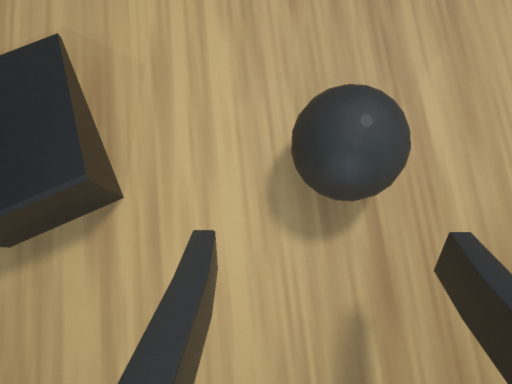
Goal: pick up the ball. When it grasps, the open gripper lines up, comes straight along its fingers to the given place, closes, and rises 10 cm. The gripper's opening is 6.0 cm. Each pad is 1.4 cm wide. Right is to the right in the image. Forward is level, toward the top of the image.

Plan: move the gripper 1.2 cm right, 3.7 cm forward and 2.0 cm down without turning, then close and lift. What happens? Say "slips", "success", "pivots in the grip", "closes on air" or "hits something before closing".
success
